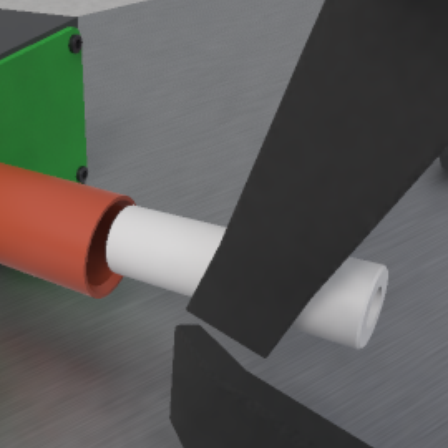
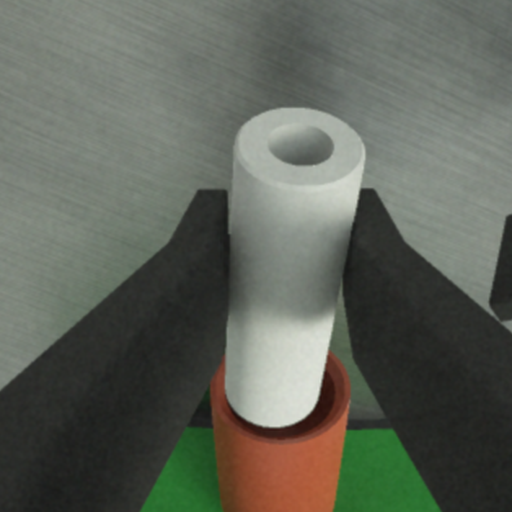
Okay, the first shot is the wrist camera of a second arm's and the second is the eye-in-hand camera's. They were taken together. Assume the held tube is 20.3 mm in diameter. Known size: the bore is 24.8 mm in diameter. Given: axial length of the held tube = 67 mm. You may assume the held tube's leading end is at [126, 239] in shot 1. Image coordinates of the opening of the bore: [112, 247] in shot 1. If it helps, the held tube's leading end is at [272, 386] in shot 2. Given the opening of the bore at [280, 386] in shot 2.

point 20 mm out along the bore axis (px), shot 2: [282, 327]
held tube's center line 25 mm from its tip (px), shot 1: [205, 261]
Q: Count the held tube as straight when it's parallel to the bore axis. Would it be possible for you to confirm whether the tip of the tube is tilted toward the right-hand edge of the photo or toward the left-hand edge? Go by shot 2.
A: It is tilted toward the left-hand edge.
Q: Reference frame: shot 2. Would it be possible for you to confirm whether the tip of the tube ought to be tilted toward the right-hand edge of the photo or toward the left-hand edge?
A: It ought to be tilted toward the right-hand edge.
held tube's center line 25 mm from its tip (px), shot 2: [280, 316]
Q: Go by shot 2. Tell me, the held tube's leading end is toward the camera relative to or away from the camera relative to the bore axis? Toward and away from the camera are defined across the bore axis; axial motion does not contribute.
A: toward
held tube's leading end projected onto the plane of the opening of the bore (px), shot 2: [271, 395]
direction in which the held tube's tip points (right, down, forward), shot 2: [-0.11, 0.80, 0.59]
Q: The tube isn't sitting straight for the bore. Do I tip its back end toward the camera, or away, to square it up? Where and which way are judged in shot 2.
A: Away
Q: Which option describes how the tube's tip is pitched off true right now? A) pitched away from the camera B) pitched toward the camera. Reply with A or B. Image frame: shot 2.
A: A
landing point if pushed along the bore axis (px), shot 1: [115, 236]
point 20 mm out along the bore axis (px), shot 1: [175, 267]
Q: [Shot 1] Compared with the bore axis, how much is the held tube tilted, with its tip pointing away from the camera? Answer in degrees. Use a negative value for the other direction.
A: +5
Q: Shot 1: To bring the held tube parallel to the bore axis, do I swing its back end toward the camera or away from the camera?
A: away
